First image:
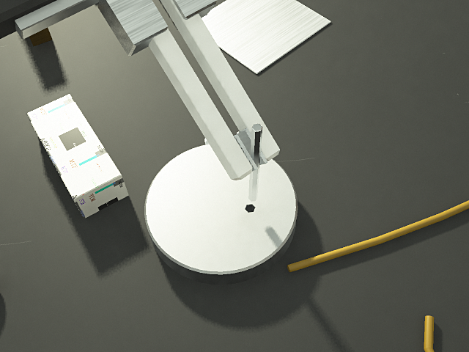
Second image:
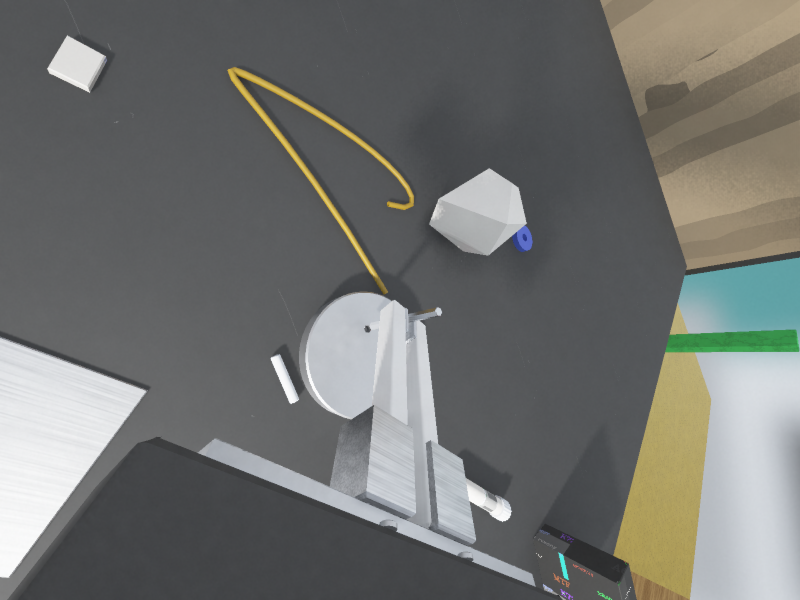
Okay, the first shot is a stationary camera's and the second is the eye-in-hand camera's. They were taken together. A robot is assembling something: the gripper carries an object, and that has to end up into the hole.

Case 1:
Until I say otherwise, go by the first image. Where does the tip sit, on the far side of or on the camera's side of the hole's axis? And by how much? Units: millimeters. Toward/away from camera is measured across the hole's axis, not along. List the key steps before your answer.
The first image: tip at (252, 198), hole at (250, 208)
The second image: tip at (372, 326), hole at (367, 328)
Let g be the gap along the axis, d the offset away from the first image's camera, and s the offset to the right in the first image
s ≈ 1.6 mm
In the first image it looks 5.9 mm out along the axis: 0.52 g + 0.86 d = 5.9
In the second image it looks 3.4 mm out along the axis: 0.49 g - 0.86 d - 0.14 s = 3.4
Solving: g = 9.4 mm, d = 1.2 mm
Answer: 1.2 mm to the far side

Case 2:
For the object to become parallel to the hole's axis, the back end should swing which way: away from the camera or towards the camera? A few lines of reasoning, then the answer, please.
If it were straight, the object would be seen about 32° from end-on
It's seen about 30° from end-on
Its back end leans 32 - 30 = 2° towards the camera, so its tip points away from the camera
Answer: away

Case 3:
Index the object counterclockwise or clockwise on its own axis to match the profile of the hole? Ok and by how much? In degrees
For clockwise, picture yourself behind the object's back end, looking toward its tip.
Hard to tell from this view: somewhere between 6° clockwise and 26° counterclockwise. A closer look or another angle would help.
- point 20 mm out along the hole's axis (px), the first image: (250, 190)
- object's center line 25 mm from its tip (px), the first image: (254, 175)
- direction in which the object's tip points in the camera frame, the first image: [0.02, 0.53, 0.85]
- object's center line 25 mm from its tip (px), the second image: (392, 321)
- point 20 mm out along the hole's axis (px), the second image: (381, 326)
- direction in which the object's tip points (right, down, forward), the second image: [-0.61, 0.16, 0.78]
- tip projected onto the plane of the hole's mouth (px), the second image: (365, 327)
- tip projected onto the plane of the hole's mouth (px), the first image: (252, 206)
